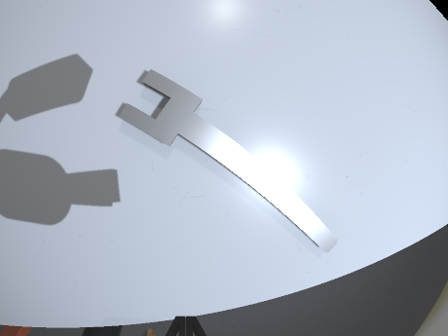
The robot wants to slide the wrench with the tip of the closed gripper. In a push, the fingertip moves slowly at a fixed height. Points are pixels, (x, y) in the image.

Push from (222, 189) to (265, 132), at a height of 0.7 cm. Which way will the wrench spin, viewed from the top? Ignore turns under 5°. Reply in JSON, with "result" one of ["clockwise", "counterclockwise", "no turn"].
{"result": "clockwise"}
